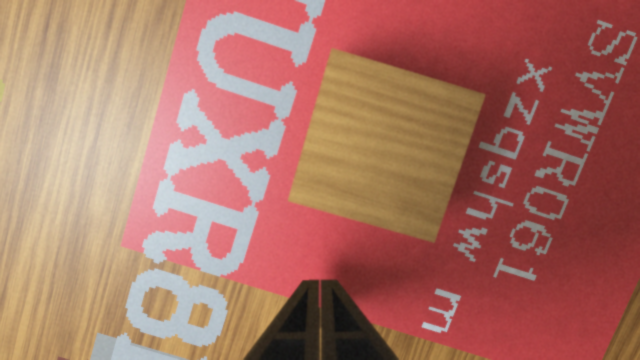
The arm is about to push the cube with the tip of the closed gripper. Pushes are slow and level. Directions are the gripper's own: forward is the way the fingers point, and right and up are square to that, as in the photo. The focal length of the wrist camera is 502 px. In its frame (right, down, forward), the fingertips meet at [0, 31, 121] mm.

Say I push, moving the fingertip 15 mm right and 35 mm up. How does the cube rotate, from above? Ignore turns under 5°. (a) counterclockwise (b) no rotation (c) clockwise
a
